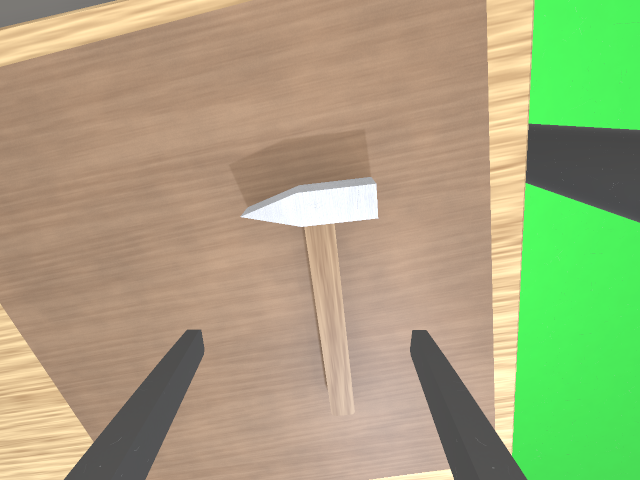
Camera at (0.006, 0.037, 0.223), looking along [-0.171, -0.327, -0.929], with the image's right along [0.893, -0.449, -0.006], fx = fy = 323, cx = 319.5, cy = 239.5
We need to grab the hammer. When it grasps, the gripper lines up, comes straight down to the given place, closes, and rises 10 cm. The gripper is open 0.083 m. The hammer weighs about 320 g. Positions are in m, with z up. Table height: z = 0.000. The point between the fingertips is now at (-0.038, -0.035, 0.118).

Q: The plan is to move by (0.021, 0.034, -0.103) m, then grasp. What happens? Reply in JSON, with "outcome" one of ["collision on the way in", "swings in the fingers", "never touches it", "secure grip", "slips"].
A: {"outcome": "slips"}

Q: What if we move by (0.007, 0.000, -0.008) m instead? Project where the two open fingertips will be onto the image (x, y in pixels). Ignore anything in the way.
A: (222, 322) and (421, 322)

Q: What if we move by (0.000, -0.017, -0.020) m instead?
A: (238, 338) and (413, 338)

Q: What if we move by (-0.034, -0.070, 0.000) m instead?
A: (226, 469) and (396, 469)

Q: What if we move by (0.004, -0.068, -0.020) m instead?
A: (296, 405) and (455, 406)
